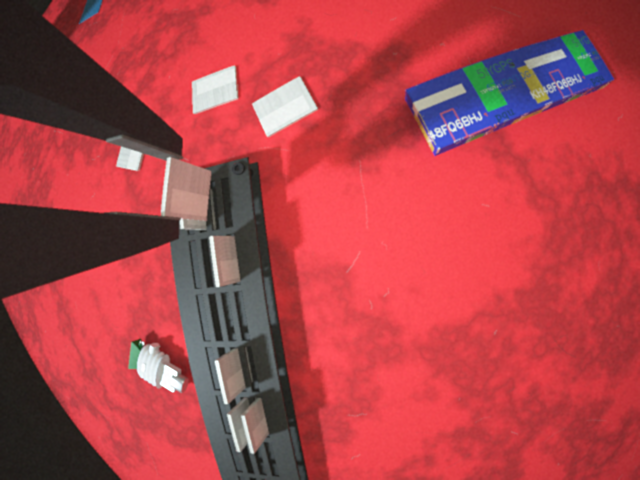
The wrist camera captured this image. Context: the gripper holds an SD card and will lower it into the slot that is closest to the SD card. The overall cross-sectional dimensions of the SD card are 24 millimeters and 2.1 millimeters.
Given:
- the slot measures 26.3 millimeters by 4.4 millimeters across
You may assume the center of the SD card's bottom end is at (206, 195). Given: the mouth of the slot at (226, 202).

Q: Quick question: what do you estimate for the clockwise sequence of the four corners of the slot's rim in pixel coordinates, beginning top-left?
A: (220, 179), (227, 177), (232, 226), (225, 227)

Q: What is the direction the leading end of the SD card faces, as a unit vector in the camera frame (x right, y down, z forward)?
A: [0.23, 0.00, 0.97]

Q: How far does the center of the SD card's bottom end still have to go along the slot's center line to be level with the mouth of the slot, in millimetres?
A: 18.1 mm

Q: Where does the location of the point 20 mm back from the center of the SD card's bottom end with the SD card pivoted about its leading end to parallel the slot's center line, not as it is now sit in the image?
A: (182, 190)

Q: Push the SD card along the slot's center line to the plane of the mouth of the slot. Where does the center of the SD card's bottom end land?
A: (225, 199)

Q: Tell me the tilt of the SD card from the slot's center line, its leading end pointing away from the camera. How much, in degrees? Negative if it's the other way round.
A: 0.0

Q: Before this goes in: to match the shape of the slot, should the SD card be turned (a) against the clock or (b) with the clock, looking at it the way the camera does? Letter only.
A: a

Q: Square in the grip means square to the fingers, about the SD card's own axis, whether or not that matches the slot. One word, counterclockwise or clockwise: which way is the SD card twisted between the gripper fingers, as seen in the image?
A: clockwise

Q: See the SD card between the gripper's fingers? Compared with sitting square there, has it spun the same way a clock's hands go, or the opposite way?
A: It has spun the same way as a clock's hands, by 4.9°.
